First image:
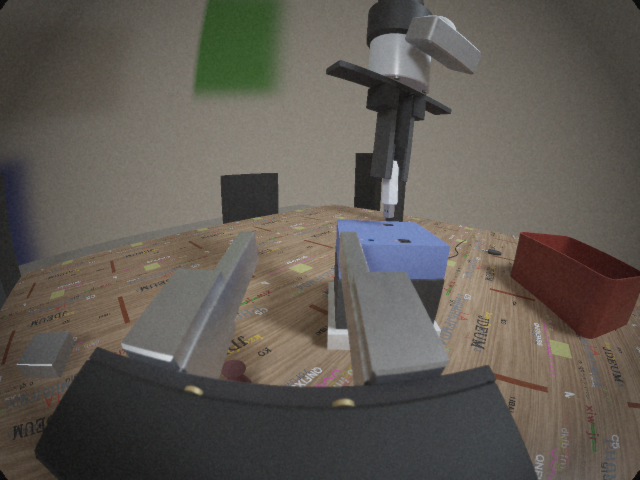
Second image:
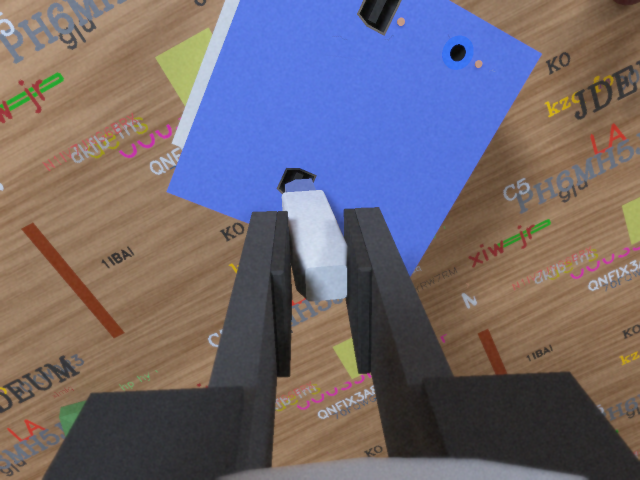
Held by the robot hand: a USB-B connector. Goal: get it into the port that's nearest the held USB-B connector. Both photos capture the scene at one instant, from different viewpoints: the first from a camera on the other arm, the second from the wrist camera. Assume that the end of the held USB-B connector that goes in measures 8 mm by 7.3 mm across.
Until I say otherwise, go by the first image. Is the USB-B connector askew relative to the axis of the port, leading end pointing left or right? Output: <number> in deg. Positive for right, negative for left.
1
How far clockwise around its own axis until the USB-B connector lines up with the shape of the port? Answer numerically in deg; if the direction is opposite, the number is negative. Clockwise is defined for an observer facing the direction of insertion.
27
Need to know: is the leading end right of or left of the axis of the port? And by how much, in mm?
left, 0.2 mm
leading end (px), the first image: (388, 216)
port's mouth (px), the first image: (388, 224)
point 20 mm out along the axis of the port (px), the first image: (390, 203)
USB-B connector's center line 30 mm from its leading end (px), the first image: (390, 183)
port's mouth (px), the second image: (295, 184)
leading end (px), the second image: (298, 193)
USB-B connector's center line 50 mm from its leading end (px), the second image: (326, 282)
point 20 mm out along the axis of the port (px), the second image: (301, 209)
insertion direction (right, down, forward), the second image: [-0.12, -0.41, 0.91]
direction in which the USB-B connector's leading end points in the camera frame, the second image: [-0.14, -0.42, 0.90]
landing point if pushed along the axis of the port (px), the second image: (296, 184)
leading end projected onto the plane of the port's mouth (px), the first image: (388, 224)
